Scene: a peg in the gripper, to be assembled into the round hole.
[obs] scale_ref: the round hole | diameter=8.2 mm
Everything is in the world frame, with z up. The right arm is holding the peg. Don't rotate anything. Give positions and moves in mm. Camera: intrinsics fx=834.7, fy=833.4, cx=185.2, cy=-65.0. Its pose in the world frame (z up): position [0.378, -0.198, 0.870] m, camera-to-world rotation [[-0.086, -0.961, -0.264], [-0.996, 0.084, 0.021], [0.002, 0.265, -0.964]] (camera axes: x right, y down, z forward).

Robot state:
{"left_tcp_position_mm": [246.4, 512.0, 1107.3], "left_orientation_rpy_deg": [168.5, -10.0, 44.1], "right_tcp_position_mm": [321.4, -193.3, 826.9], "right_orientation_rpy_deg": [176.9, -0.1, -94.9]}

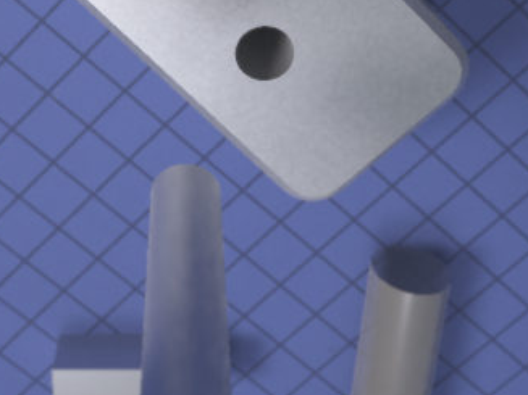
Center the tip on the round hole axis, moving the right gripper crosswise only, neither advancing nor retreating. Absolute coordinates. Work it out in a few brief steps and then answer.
Now at [321.4, -193.3, 826.9]
Move by [3.6, -11.2, 0.0]
x: 321.4 + 3.6 = 325.0
y: -193.3 - 11.2 = -204.5
z: 826.9 + 0.0 = 826.9
So: [325.0, -204.5, 826.9]

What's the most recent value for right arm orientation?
[176.9, -0.1, -94.9]
